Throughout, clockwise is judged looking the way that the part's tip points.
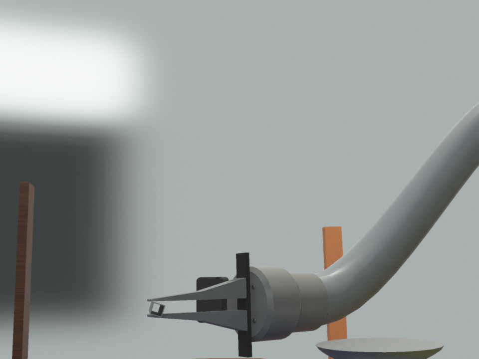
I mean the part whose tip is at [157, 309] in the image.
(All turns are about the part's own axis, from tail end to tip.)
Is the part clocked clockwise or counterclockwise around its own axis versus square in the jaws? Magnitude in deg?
counterclockwise, 18 deg
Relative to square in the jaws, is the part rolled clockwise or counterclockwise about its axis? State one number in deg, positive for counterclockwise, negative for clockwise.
18
